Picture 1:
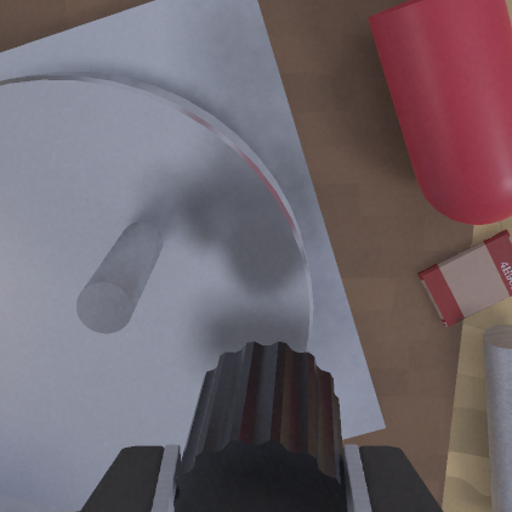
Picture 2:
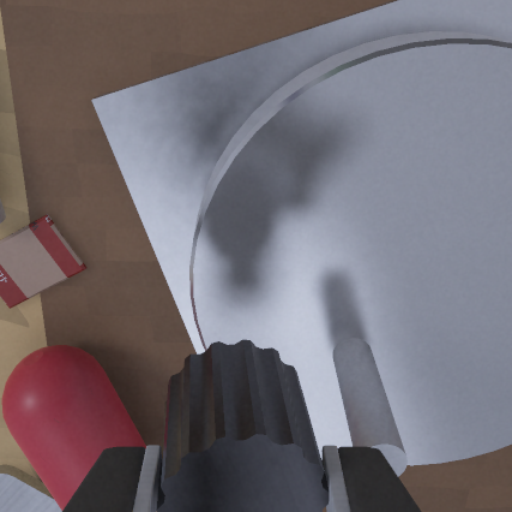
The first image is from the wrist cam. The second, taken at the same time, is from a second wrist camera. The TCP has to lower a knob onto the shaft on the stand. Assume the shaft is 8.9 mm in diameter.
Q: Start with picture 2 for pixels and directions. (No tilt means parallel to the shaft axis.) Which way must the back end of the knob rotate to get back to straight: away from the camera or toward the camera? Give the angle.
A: Away from the camera, 3.0°
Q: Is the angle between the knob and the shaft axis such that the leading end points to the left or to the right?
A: Left
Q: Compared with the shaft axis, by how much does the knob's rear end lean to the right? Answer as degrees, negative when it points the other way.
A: 4.9
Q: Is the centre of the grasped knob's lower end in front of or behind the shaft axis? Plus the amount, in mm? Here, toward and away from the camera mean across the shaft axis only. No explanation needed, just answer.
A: In front, 19.5 mm
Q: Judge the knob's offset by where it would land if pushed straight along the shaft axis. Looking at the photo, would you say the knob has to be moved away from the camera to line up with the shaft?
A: Yes
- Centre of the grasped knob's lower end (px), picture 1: (269, 400)
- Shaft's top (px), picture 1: (104, 308)
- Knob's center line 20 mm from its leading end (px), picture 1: (259, 499)
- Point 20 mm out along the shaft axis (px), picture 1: (64, 378)
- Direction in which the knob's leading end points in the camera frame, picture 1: [0.07, -0.33, 0.94]
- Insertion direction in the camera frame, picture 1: [0.00, -0.27, 0.96]
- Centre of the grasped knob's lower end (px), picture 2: (234, 399)
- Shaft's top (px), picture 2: (382, 463)
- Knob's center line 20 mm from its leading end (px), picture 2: (243, 495)
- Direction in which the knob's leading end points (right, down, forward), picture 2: [-0.07, -0.32, 0.94]
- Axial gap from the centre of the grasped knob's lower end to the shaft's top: 1.7 mm
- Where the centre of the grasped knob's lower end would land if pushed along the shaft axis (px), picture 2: (234, 392)
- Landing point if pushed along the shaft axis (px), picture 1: (268, 394)
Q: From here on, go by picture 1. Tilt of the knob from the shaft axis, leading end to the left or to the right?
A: Right
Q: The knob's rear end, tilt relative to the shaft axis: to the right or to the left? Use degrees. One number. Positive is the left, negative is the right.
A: 3.4
